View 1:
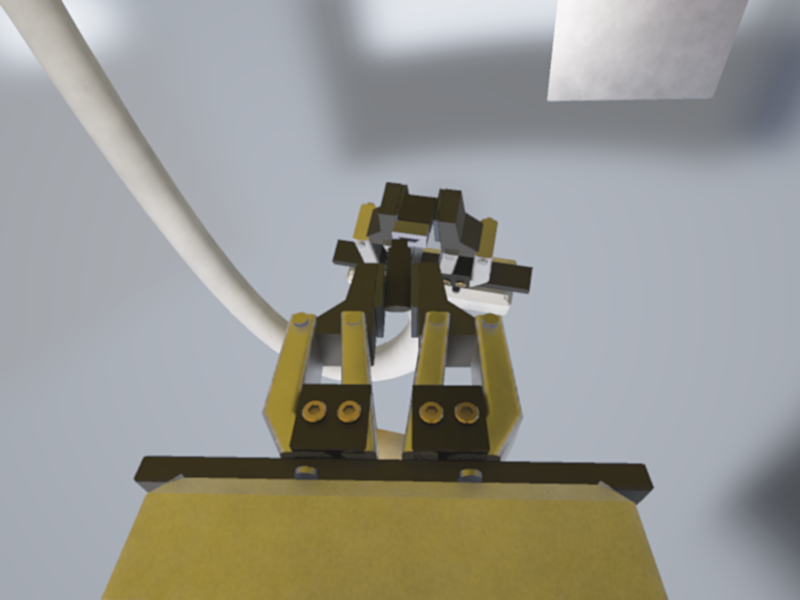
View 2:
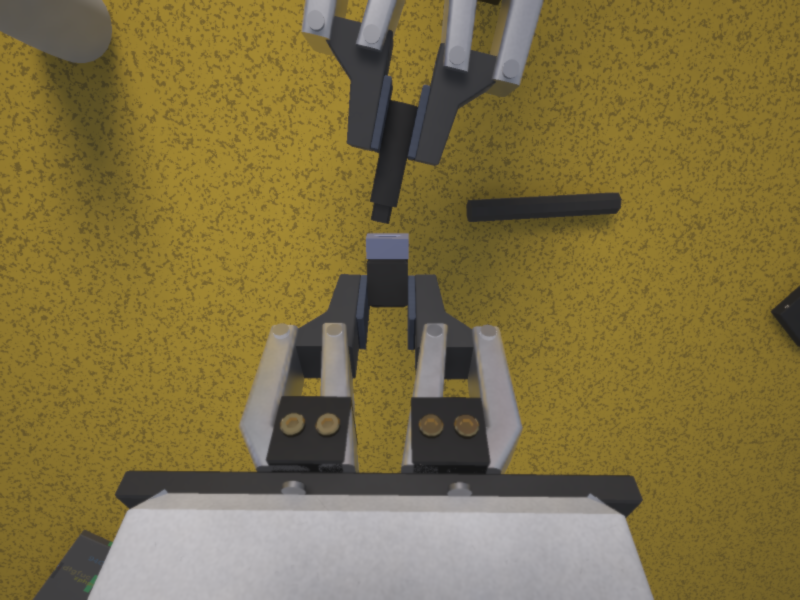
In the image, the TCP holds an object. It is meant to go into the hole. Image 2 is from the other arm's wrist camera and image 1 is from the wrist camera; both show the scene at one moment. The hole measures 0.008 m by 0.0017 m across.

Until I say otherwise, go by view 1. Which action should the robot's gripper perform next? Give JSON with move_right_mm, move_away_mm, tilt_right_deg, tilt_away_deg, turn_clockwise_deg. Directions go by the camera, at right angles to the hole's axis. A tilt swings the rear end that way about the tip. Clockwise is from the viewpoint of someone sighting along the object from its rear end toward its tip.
{"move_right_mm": 3.4, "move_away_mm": 2.7, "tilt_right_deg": -10, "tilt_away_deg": 11, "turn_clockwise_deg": 0}

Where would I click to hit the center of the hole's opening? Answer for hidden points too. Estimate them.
(409, 240)

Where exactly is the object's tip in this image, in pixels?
(400, 239)

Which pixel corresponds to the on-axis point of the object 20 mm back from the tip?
(398, 275)

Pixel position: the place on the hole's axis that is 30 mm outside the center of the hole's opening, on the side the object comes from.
(390, 300)

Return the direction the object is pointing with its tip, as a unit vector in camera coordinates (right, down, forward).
[0.03, -0.71, 0.70]

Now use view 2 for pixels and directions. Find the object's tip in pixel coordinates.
(379, 222)

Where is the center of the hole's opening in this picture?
(387, 236)

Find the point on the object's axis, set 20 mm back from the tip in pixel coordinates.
(392, 158)

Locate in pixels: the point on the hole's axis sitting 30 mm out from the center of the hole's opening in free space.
(386, 136)

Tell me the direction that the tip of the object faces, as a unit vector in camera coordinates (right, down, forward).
[-0.21, 0.94, 0.27]

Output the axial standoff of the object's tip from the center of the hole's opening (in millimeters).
4

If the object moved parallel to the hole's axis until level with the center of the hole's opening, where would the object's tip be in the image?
(379, 233)

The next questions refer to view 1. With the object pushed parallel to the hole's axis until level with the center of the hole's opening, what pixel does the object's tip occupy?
(402, 232)

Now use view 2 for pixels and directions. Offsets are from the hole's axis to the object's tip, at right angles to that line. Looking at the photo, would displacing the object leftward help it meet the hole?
No

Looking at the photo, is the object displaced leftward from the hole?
Yes

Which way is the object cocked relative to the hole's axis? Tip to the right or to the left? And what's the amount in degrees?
13° left
